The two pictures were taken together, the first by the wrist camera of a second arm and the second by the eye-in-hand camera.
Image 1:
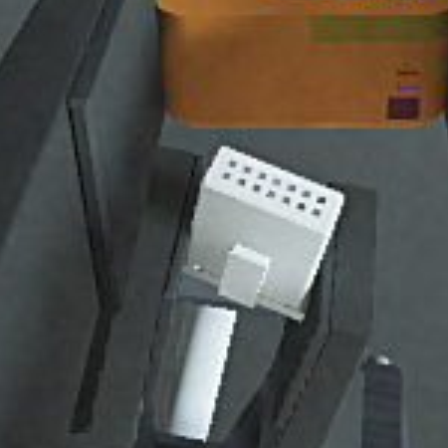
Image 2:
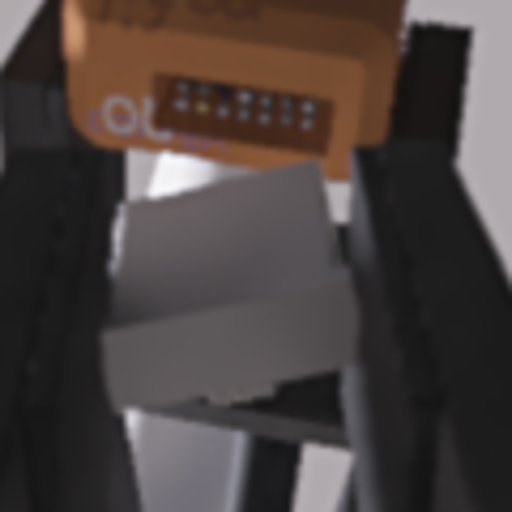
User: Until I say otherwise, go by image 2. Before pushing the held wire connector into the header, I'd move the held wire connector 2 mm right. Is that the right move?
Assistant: Not yet. That move goes the wrong way. Swing the held wire connector's tail end 9° left and 15° away from the camera, pivoting on its leading end. Twist it 17° clockwise, as seen from its tail end. Shift the held wire connector 2 mm left. Then slide it straight in.
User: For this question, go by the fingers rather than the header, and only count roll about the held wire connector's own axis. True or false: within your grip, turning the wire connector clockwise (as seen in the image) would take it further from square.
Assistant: False
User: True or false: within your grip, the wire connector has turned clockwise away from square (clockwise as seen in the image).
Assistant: False
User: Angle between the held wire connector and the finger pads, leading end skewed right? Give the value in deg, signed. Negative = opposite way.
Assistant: 0
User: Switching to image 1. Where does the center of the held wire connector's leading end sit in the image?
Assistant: (273, 188)
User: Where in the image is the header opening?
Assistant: (287, 96)
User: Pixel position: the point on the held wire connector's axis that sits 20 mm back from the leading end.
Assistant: (248, 271)
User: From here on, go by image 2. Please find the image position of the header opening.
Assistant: (241, 115)
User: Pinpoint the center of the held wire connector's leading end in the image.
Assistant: (228, 212)
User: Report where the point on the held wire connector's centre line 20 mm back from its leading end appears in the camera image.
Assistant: (230, 345)
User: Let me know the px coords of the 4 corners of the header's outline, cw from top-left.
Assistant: (150, 70), (336, 99), (329, 158), (150, 129)
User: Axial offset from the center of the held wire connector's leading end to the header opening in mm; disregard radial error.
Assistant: 14 mm
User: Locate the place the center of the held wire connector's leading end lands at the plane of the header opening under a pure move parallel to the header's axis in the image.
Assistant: (259, 118)
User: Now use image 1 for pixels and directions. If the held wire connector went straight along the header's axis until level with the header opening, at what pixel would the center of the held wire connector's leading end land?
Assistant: (271, 96)
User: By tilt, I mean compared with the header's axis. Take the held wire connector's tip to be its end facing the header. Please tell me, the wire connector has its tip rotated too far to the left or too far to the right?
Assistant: Too far to the right.
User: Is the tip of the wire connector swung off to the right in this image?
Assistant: Yes.
